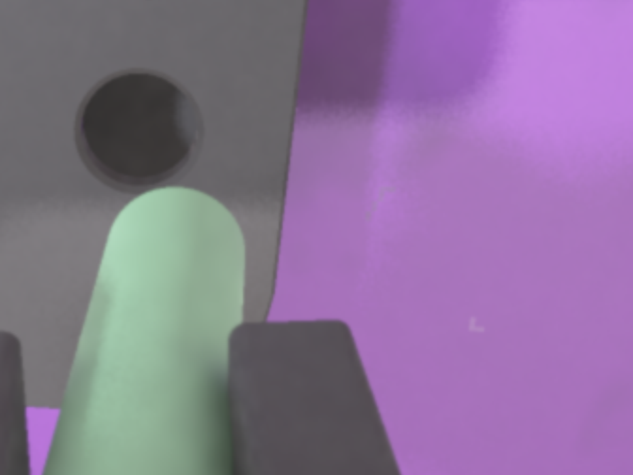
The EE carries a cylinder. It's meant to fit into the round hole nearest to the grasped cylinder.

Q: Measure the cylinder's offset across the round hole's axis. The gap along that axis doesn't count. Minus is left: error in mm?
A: 3 mm

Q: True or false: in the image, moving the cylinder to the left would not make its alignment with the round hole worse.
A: True

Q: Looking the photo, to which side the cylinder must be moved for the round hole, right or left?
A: Left

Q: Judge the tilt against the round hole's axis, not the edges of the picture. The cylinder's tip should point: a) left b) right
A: a

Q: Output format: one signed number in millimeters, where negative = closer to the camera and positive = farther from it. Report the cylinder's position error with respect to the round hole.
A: -2

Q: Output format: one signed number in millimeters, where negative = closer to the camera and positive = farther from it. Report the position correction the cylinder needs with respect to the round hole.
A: 2

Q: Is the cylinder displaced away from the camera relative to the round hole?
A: No
